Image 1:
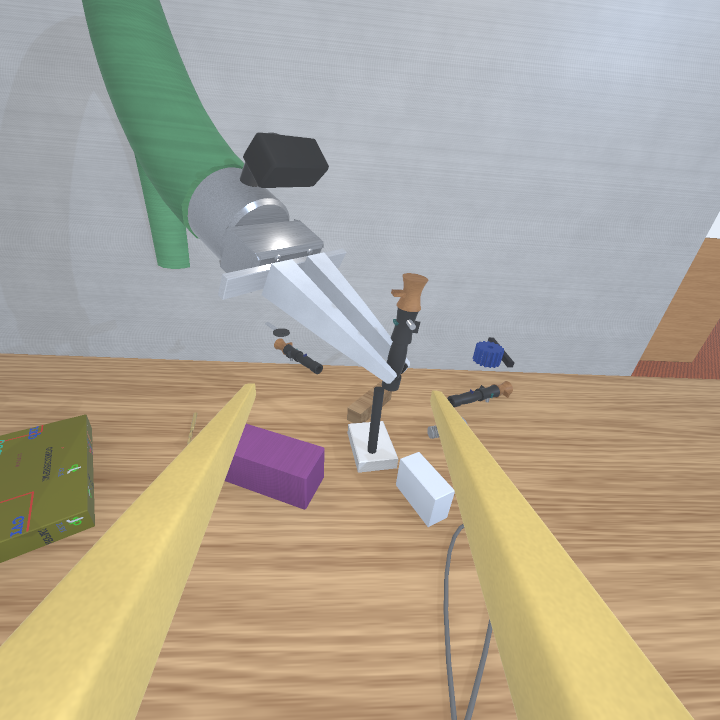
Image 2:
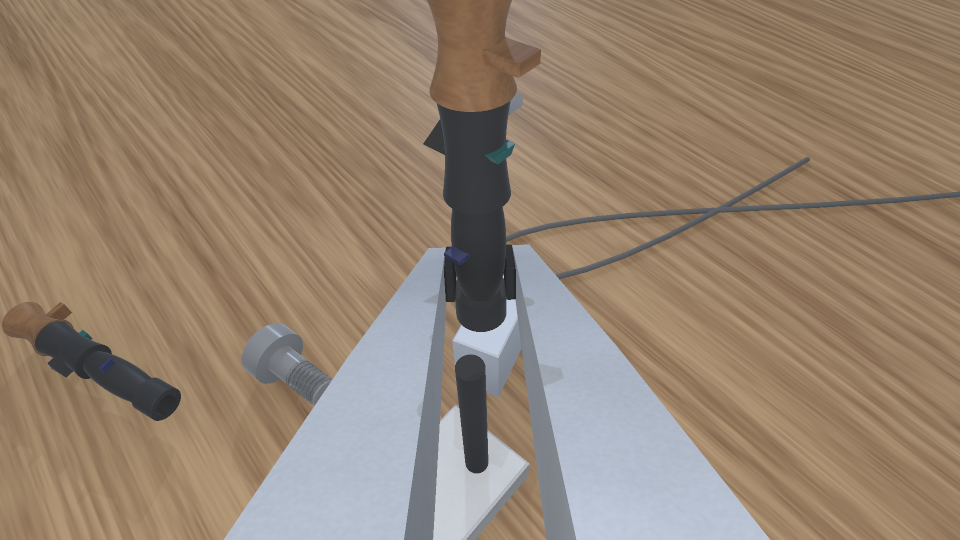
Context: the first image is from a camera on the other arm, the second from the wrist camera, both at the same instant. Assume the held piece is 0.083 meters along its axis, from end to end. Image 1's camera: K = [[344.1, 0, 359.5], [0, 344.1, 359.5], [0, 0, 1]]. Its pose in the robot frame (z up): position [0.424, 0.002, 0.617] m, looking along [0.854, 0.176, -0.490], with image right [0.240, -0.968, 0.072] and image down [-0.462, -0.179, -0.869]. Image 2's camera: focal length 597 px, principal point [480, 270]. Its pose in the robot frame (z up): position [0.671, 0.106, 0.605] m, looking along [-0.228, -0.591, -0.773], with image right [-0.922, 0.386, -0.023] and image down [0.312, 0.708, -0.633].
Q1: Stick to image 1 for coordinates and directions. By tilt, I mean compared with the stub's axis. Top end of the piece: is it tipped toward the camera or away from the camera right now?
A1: toward

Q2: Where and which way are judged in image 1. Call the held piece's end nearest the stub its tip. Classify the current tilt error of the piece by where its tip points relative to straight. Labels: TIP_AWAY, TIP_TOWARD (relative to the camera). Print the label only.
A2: TIP_AWAY

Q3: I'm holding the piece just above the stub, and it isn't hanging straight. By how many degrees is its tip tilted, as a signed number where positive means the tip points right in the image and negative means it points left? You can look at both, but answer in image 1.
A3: -4°

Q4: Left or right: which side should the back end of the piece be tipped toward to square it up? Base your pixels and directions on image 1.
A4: Left

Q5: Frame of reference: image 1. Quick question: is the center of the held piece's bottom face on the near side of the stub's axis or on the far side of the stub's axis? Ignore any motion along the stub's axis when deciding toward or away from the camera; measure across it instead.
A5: near side

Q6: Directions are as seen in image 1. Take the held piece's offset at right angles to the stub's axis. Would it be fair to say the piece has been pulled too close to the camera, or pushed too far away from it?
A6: pulled

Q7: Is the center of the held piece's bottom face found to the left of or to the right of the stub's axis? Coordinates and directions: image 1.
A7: right

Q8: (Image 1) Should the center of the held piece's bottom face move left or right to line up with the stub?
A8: left
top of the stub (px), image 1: [379, 389]
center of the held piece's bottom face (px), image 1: [390, 386]
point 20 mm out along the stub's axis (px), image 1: [381, 367]
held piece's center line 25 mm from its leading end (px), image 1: [396, 357]
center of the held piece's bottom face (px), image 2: [481, 312]
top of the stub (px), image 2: [470, 367]
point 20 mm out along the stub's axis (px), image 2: [467, 324]
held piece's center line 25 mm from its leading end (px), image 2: [478, 243]
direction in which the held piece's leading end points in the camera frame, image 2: [0.03, 0.70, 0.72]
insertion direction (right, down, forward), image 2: [0.02, 0.63, 0.77]
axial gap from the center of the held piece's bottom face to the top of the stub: 9 mm
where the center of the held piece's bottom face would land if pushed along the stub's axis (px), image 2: [482, 332]
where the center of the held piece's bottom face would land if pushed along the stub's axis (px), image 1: [388, 396]

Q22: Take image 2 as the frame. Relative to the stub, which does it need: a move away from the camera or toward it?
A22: toward

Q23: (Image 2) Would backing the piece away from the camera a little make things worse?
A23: Yes
